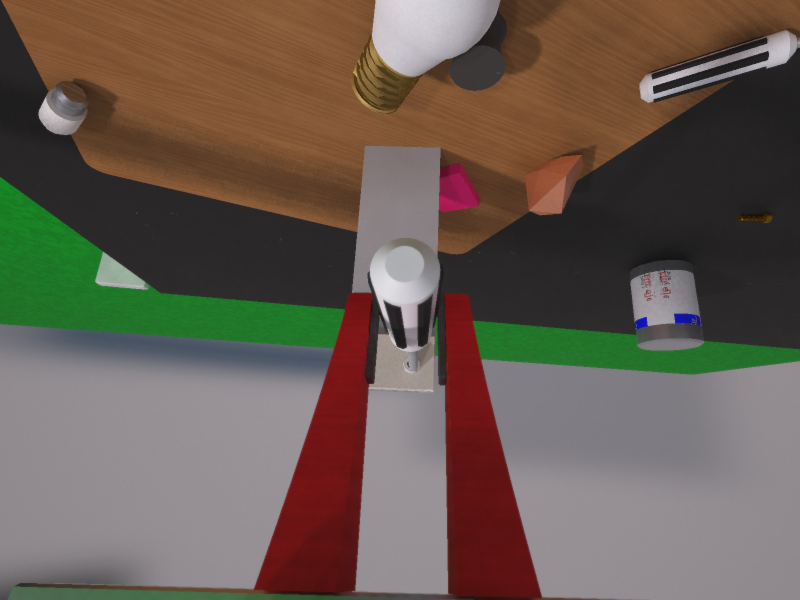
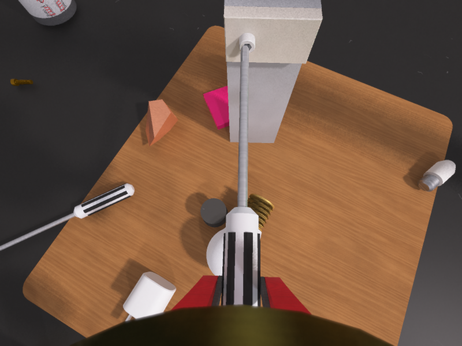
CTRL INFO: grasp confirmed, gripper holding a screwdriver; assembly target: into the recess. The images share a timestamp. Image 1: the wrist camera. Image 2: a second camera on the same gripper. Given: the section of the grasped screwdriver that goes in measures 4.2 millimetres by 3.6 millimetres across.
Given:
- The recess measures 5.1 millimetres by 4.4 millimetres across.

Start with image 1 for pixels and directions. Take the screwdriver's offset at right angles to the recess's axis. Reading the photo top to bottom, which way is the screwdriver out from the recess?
Toward the bottom
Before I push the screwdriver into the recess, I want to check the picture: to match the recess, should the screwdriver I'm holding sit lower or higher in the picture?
higher
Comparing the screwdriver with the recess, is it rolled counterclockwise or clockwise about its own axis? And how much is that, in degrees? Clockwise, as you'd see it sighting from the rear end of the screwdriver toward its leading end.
Hard to tell from this view: probably between 8° clockwise and 21° counterclockwise. I'd look again from closer, or from another side.
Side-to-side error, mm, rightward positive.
1.1 mm
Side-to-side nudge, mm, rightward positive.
-1.1 mm
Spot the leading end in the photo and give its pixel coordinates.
x=413, y=367
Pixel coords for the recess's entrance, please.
x=411, y=363
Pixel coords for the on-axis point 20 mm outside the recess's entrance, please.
x=410, y=357
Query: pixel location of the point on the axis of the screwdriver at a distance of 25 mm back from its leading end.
x=413, y=360
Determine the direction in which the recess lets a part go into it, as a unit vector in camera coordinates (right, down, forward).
[0.02, 0.28, 0.96]
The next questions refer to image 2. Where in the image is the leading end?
x=244, y=48
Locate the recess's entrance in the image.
x=247, y=47
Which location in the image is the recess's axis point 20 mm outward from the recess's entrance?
x=246, y=78
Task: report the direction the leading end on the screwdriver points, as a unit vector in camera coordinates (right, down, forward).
[0.02, -0.95, 0.31]
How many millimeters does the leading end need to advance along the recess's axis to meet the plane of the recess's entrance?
3.2 mm
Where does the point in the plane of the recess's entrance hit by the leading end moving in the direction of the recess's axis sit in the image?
x=244, y=43
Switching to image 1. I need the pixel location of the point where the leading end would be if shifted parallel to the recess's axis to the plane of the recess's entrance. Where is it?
x=413, y=368
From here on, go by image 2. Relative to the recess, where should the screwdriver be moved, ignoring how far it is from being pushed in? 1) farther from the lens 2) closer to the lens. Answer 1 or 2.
1
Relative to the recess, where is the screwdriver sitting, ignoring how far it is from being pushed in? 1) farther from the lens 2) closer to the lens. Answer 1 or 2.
2
